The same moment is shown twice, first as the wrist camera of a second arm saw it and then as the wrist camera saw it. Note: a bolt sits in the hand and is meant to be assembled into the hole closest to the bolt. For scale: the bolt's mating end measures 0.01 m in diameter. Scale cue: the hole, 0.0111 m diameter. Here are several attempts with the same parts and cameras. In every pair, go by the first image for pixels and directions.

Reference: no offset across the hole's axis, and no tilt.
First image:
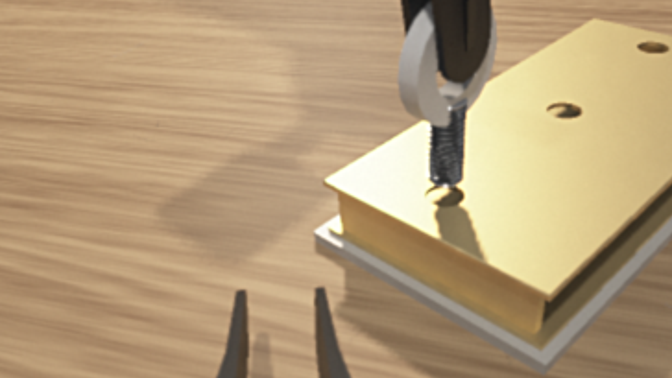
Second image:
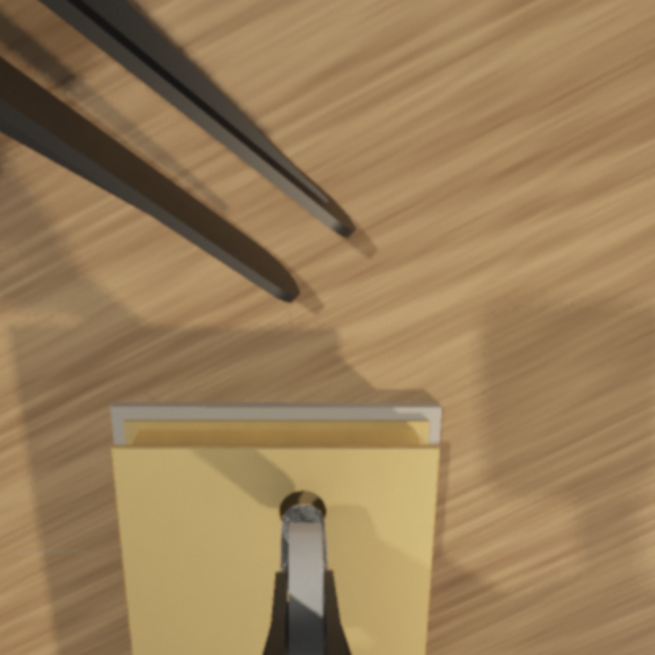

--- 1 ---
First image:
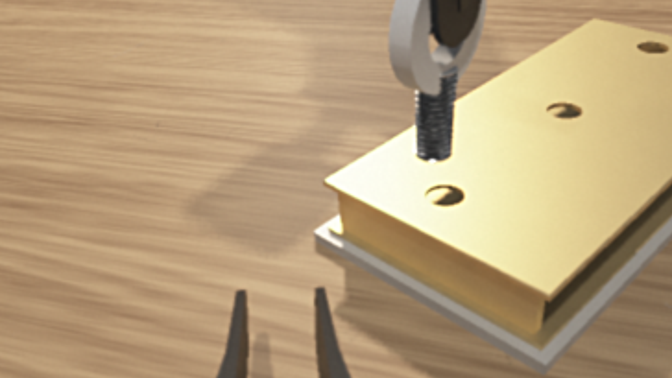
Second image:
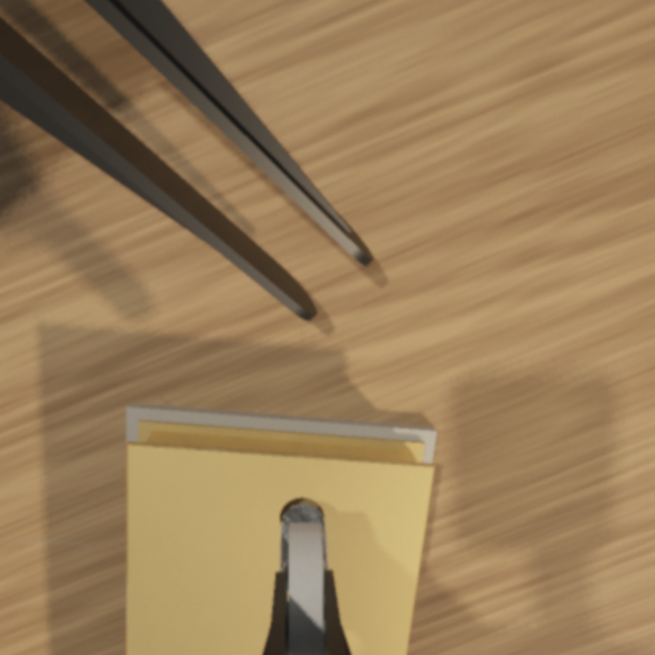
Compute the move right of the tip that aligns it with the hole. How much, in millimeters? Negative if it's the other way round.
+3.3
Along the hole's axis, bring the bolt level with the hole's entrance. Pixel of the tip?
(432, 206)

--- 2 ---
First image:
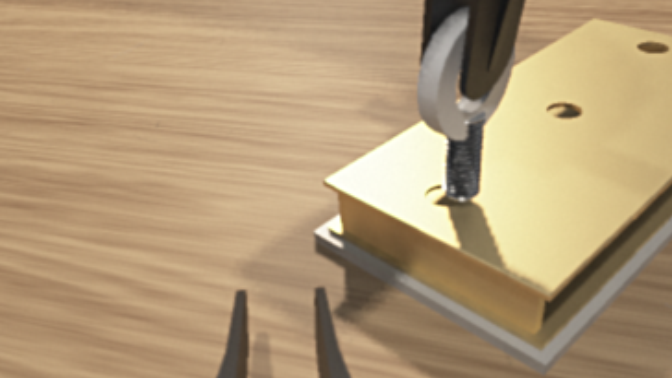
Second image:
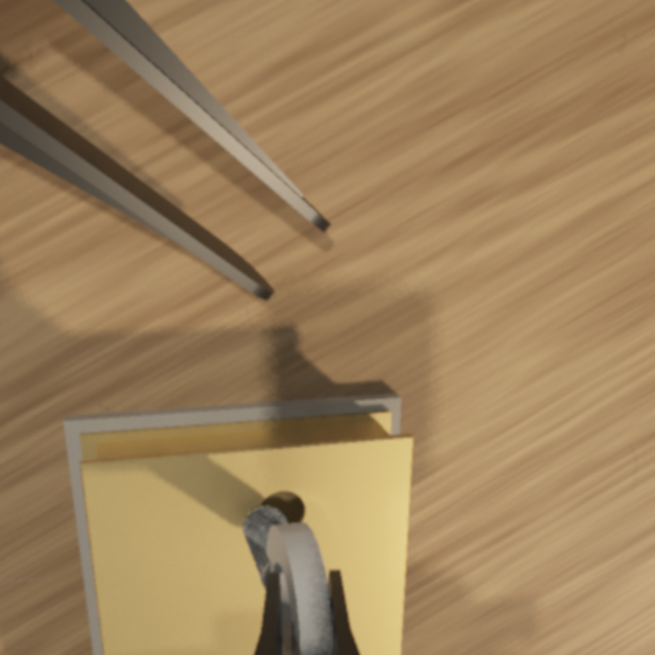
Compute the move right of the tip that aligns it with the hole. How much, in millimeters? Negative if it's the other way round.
-4.4
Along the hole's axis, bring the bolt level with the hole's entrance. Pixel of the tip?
(461, 199)

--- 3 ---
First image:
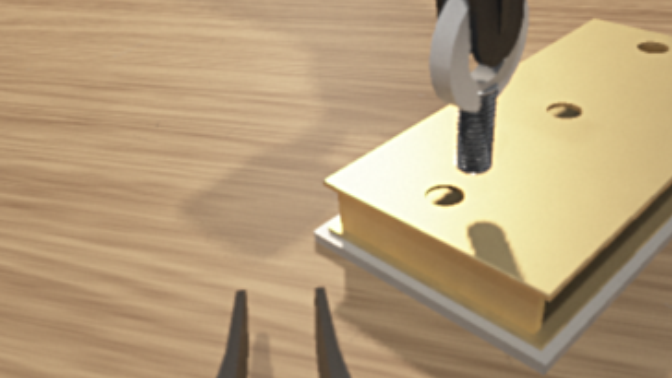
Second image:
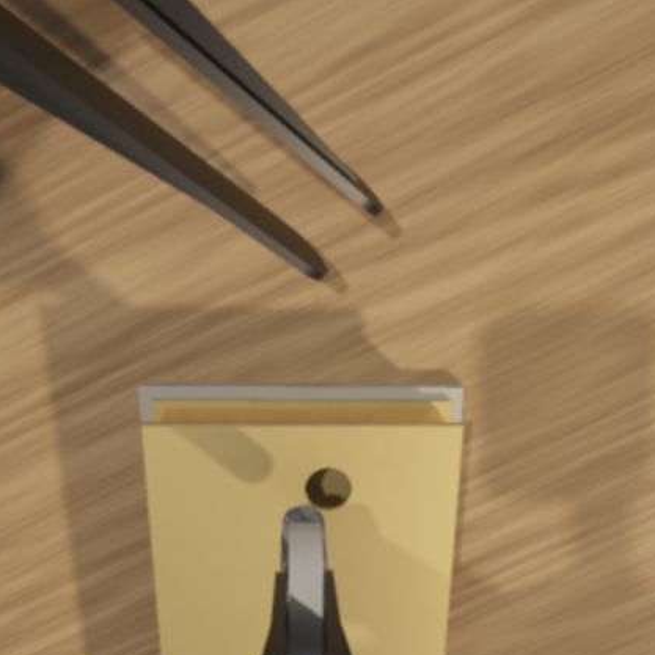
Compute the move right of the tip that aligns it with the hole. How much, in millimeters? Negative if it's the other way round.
-7.1
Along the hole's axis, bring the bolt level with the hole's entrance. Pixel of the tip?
(471, 197)

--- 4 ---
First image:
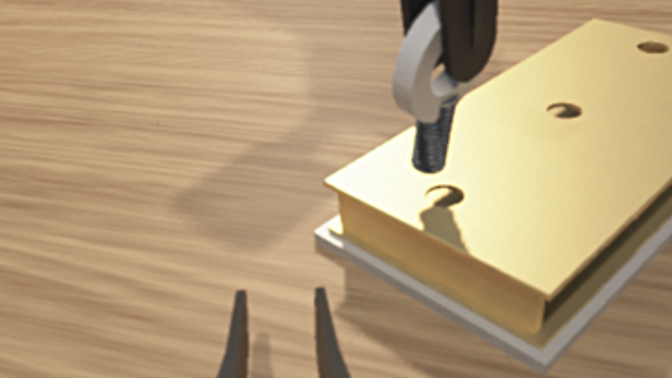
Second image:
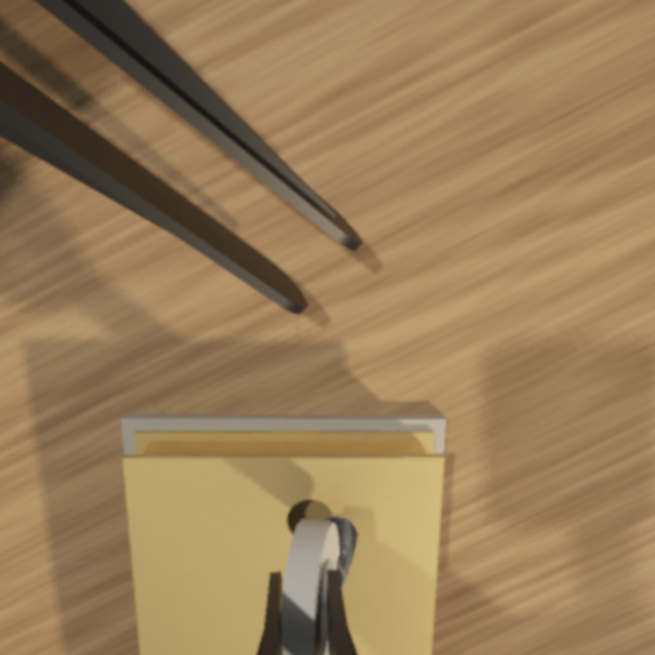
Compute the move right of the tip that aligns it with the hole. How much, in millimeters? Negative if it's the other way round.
+4.8
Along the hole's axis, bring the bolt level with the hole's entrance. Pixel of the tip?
(427, 187)

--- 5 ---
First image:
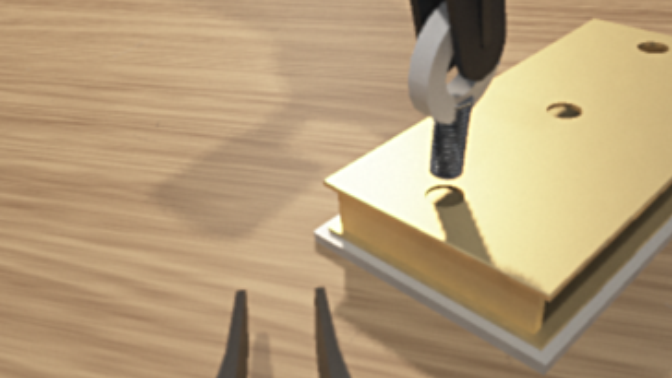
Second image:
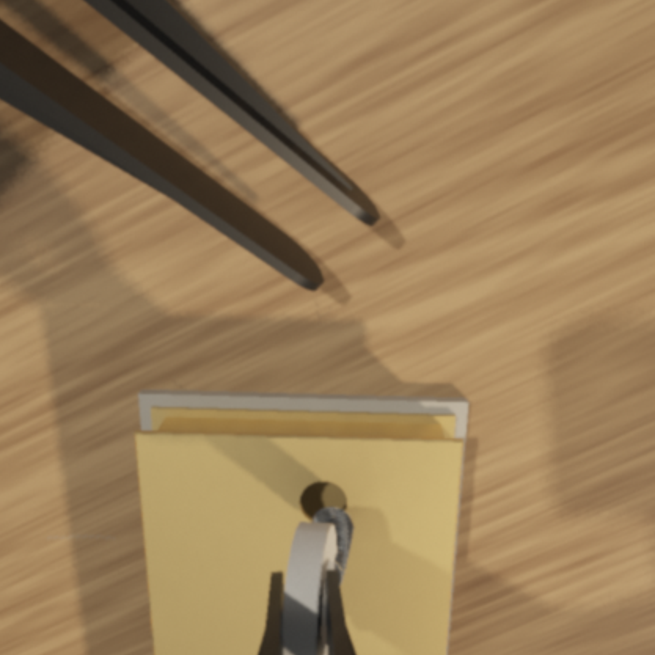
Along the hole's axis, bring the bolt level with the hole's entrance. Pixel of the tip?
(445, 187)
